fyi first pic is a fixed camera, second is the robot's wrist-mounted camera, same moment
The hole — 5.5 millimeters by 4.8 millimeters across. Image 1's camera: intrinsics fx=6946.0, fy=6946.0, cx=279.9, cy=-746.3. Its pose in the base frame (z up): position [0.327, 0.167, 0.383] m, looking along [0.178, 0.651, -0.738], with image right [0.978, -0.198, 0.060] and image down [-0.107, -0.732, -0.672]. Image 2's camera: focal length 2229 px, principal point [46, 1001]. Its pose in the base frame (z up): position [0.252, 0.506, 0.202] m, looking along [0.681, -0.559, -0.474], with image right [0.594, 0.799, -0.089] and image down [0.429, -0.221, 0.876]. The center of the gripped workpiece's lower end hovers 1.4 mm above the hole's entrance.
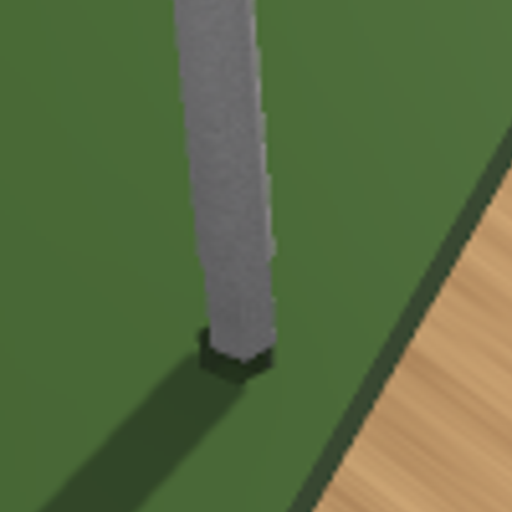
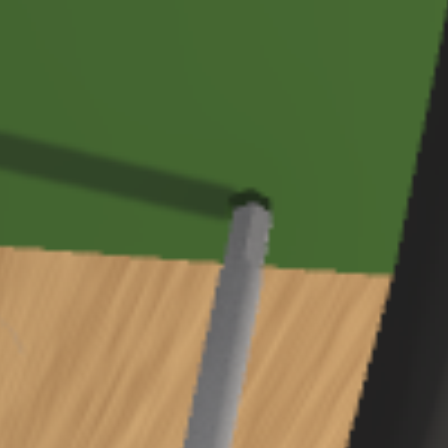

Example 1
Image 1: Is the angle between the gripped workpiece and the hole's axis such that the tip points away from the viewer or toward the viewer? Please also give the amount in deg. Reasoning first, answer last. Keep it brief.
Tip at [242, 331]
30 mm back along its center line: [220, 77]
If it were straight, that would be at [270, 56]
The difference has a component of 24.0 px toward the viewer
At about 13.44 px/mm, that's 24.0 / 13.44 = 1.8 mm
Its tail end leans asin(1.8 / 30) = 3° that way, so its tip points away from the viewer
Answer: 3° away

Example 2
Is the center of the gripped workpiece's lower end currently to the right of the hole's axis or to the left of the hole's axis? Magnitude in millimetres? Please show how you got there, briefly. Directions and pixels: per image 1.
Tip at [242, 331], hole at [236, 349]
Gap along the axis ≈ 1.4 mm
Pushed straight in, it lands at [241, 344]
Its miss has a component of 5.0 px to the right
Scale that way ≈ 15.59 px/mm
Offset = 5.0 / 15.59 = 0.3 mm
Answer: 0.3 mm right
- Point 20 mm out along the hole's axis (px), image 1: [254, 169]
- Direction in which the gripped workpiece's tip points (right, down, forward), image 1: [0.04, 0.63, 0.77]
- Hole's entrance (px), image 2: [248, 208]
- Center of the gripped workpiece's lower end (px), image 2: [252, 218]
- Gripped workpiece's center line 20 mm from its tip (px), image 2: [228, 340]
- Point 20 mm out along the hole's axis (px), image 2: [239, 341]
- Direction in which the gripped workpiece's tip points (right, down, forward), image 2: [0.18, -0.83, 0.53]
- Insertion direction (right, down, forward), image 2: [0.09, -0.88, 0.47]
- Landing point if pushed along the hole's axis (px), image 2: [253, 209]

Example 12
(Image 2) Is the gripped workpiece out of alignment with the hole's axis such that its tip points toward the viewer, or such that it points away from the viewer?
Away

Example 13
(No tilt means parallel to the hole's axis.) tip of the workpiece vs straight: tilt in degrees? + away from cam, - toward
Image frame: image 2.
+4°
